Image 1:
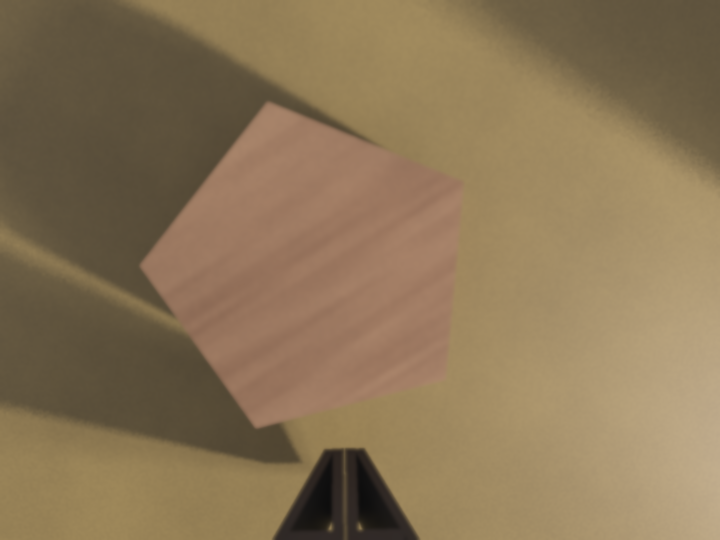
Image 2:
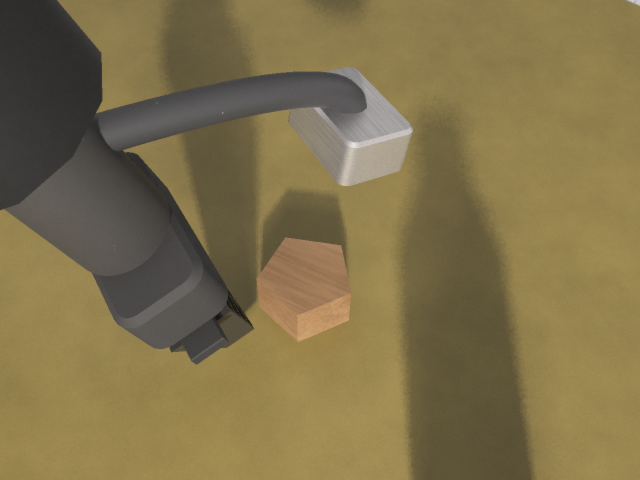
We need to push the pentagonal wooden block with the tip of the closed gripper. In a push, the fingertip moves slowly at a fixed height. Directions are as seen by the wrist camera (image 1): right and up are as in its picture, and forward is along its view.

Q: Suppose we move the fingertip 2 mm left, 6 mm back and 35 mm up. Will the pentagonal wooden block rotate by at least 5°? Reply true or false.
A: false
